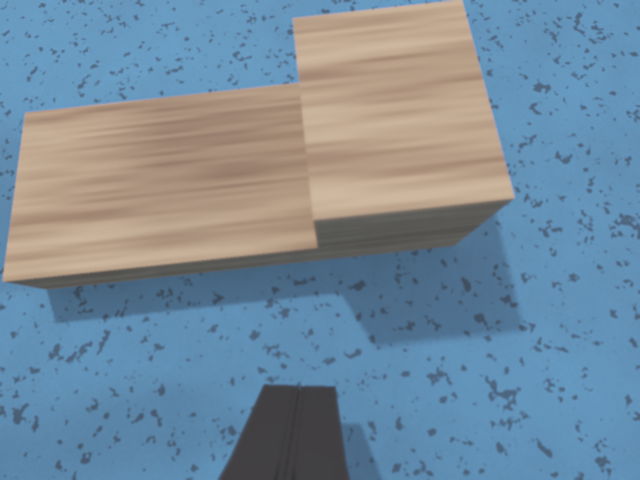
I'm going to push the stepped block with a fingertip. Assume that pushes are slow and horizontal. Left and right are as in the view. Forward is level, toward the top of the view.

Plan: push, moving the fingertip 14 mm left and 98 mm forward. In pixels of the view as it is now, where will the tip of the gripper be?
(262, 101)

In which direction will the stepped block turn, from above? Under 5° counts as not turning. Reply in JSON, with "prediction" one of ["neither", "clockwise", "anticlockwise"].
{"prediction": "clockwise"}

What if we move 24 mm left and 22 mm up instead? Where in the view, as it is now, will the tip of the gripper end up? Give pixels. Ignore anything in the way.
(177, 431)

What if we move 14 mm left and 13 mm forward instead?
(249, 362)

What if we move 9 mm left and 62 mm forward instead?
(273, 201)

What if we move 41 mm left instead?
(151, 412)

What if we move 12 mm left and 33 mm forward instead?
(260, 291)
